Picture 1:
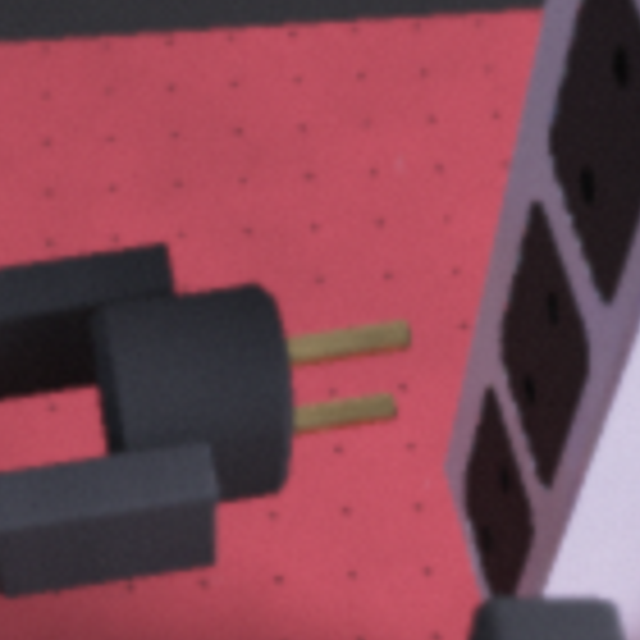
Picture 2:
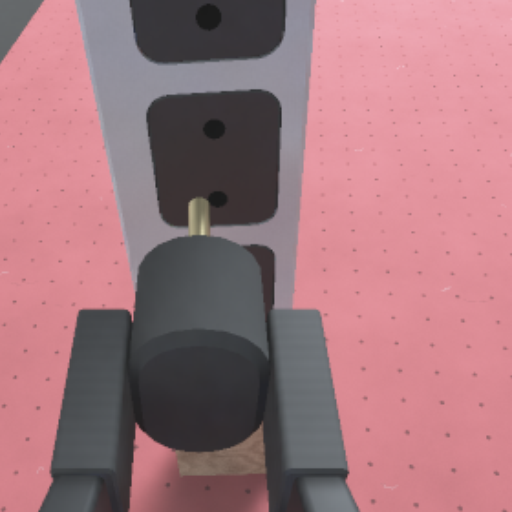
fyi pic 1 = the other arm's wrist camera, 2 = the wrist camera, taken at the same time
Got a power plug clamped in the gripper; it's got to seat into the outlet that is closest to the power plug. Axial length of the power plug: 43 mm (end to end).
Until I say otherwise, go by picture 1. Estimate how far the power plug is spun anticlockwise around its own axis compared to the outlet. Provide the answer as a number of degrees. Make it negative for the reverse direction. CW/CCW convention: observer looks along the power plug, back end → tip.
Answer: -4
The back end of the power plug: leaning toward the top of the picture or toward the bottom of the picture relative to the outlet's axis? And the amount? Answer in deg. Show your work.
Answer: Tip at (401, 371)
30 mm back along its center line: (195, 403)
If it were straight, that would be at (195, 403)
The difference has a component of 0.2 px toward the bottom of the picture
At about 7.03 px/mm, that's 0.2 / 7.03 = 0.0 mm
Its back end leans asin(0.0 / 30) = 0° that way
So: 0 degrees
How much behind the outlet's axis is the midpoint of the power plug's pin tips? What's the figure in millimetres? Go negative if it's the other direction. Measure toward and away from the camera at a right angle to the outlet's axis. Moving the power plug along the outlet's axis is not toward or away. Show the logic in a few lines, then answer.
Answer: Picture 1: tip at (401, 371), outlet at (540, 350)
Picture 2: tip at (199, 239), outlet at (216, 166)
Let g be the gap along the axis, d the offset away from picture 1's camera, and s the offset downward in picture 1
s ≈ 0.0 mm
In picture 1 it looks 19.7 mm out along the axis: 0.96 g + 0.28 d = 19.7
In picture 2 it looks -4.2 mm across the axis (right is positive): -0.55 d + 0.83 s = -4.2
Solving: g = 18.3 mm, d = 7.6 mm
So: 7.6
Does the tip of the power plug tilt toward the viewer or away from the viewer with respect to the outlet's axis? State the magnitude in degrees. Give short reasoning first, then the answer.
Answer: If it were straight, the power plug would be seen about 78° from end-on
It's seen about 78° from end-on
Its back end leans 78 - 78 = 0°
So: 0 degrees
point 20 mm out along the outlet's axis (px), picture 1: (400, 372)
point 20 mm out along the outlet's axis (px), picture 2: (217, 221)
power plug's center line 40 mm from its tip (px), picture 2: (199, 389)
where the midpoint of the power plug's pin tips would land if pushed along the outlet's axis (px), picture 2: (199, 189)
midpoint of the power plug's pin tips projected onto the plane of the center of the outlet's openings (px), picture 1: (525, 352)
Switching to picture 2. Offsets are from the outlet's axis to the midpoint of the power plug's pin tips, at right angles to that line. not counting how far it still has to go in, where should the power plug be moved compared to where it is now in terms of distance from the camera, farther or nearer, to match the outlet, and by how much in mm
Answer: nearer, 6.3 mm
